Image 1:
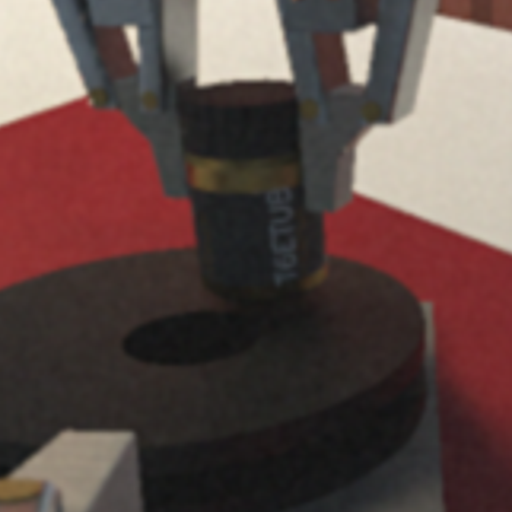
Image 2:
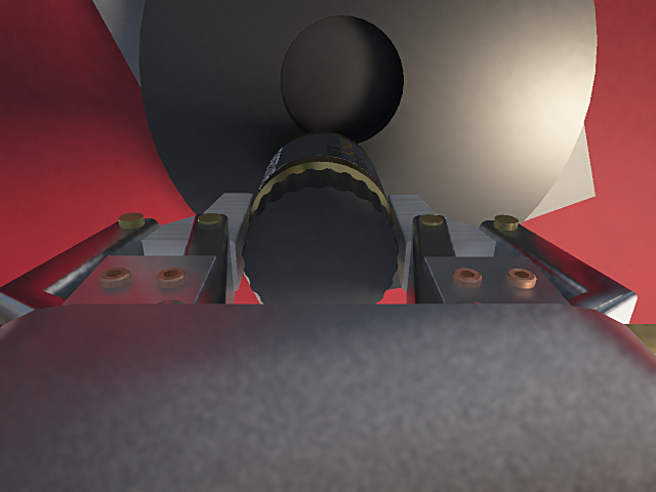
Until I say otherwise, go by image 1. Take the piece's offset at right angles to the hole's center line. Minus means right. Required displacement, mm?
20.0 mm
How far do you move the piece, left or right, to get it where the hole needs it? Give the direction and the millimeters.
20.0 mm left
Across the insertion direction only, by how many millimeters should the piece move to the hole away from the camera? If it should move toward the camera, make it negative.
-20.5 mm
